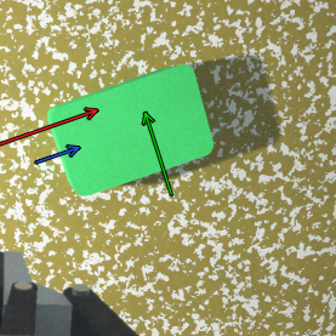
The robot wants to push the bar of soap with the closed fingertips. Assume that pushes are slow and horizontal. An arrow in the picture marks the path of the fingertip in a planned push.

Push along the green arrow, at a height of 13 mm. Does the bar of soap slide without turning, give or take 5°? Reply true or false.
false

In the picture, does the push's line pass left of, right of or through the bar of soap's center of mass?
Right of it

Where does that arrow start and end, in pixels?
From (171, 194) to (145, 113)
